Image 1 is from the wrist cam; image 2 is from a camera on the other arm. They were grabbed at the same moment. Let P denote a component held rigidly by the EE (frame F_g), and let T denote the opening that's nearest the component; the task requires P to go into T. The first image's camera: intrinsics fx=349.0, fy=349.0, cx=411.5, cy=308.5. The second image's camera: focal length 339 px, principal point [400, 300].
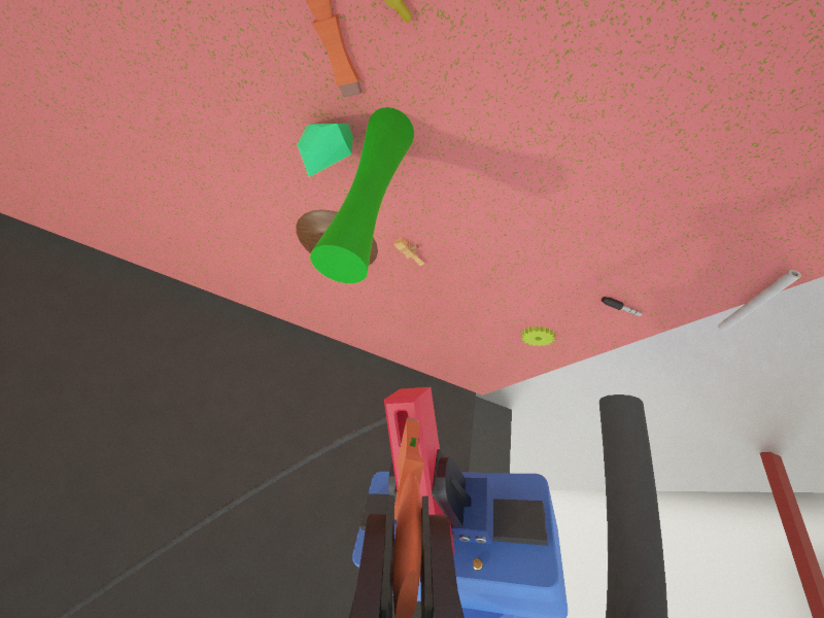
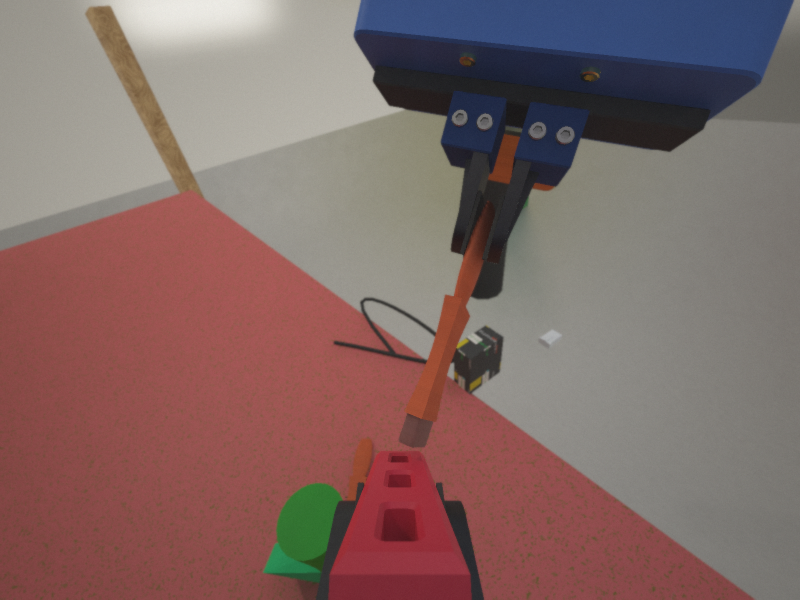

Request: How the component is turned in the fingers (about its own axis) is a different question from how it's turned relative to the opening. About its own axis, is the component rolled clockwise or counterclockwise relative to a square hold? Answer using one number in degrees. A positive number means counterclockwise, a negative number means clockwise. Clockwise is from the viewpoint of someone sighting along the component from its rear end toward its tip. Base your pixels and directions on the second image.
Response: -11.7
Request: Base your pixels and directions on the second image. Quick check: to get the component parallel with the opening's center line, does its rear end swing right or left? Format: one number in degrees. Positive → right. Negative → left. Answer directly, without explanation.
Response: -20.3
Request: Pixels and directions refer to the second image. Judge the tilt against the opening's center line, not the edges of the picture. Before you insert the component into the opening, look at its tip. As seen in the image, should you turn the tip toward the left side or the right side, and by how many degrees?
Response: The right side, 20.3 degrees
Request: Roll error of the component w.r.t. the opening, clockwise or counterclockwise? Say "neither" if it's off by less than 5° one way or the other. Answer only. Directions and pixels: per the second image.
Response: clockwise
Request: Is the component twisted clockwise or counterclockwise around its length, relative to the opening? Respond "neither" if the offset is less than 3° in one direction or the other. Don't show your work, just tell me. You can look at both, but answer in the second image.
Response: clockwise
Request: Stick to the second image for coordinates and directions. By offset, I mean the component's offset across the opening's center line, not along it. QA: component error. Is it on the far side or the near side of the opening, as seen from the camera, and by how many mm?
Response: Near side, 1.3 mm
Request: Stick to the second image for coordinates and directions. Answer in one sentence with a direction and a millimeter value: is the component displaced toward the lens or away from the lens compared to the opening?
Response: It is displaced 1.3 mm toward the lens.
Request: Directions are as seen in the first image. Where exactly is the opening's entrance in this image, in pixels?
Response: [403, 429]
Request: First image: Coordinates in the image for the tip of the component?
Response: [408, 435]
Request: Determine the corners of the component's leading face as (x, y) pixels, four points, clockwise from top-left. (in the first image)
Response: [407, 417], [418, 419], [410, 453], [399, 451]
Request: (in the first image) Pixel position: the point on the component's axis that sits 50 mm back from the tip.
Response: [408, 494]
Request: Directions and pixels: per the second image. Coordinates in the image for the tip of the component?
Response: [412, 444]
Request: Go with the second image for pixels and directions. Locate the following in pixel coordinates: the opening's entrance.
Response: [399, 457]
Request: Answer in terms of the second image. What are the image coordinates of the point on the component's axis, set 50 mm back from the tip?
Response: [460, 299]
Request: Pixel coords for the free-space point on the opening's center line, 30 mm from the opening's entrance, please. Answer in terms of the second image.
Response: [399, 360]
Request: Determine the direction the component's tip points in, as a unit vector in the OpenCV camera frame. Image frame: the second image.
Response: [-0.35, 0.90, -0.25]
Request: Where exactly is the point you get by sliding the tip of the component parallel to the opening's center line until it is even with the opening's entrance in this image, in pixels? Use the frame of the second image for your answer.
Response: [412, 457]
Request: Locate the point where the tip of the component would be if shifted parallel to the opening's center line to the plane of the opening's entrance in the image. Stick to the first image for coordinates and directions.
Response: [411, 432]
